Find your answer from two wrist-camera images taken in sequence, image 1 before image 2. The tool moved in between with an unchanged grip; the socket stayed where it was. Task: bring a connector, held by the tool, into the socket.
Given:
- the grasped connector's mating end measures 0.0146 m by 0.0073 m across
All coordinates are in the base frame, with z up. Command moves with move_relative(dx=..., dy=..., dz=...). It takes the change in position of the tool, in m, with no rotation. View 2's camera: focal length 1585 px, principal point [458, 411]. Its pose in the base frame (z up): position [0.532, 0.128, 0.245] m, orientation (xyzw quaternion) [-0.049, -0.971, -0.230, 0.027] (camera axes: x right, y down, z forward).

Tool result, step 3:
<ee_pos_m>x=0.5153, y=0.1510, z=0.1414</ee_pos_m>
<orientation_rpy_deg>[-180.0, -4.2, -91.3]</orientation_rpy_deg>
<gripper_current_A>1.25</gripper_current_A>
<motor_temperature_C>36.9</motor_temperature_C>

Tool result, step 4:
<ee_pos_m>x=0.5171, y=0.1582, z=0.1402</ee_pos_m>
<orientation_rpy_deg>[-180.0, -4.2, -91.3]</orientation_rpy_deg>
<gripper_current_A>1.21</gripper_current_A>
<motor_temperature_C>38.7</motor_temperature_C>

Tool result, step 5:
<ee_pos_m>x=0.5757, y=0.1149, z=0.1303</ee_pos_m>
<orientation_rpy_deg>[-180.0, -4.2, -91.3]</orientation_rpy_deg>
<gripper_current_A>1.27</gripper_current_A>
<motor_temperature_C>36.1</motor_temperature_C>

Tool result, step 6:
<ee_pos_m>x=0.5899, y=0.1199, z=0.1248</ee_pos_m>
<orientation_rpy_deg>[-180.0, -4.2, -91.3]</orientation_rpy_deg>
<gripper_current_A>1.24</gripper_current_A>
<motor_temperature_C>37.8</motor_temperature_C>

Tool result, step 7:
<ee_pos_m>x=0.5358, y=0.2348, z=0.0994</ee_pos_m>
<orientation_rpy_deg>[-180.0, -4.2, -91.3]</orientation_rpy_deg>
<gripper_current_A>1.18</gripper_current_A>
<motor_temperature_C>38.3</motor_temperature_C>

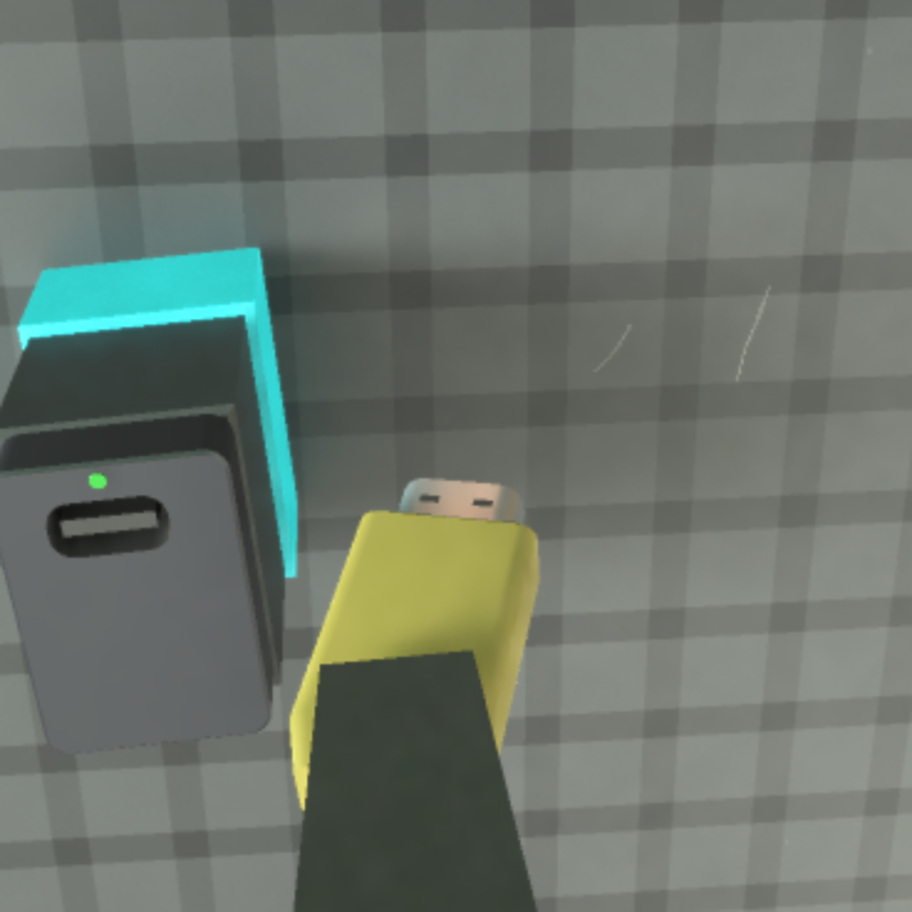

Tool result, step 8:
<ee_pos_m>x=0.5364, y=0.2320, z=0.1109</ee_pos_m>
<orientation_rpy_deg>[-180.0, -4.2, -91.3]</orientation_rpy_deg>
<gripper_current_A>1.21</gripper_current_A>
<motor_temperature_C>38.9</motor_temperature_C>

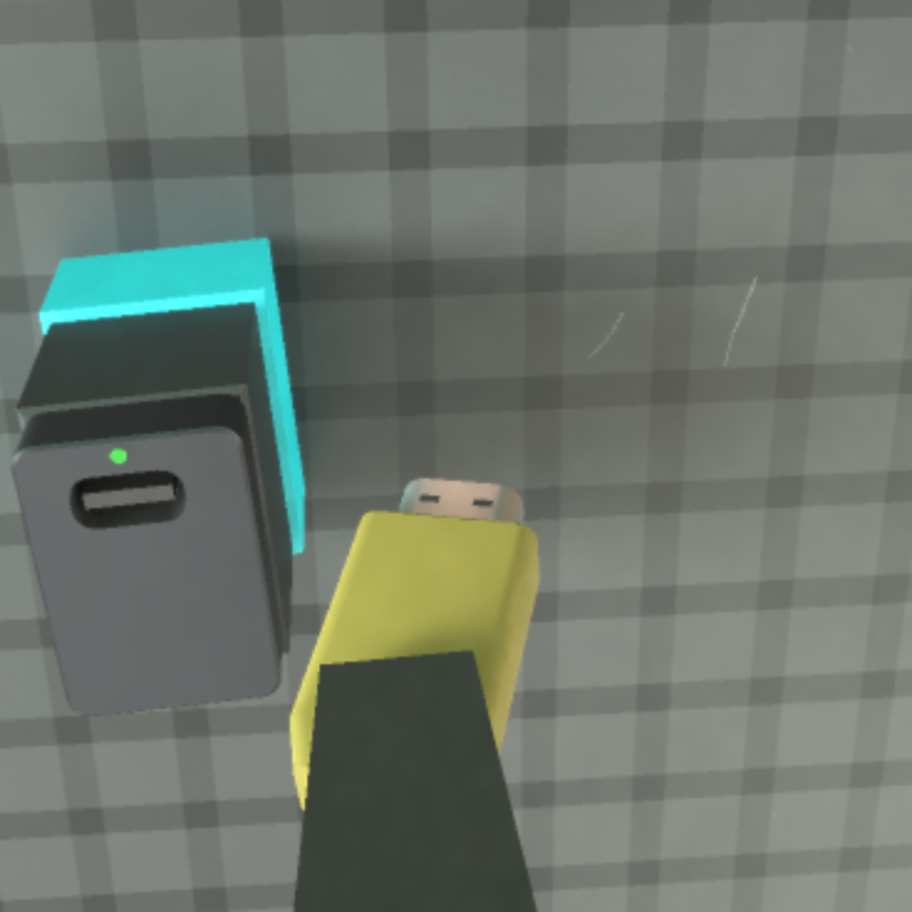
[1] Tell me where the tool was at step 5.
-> x=0.5757, y=0.1149, z=0.1303
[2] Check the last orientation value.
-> [-180.0, -4.2, -91.3]
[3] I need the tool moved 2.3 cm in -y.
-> move_relative(dx=0.0000, dy=-0.0230, dz=0.0000)
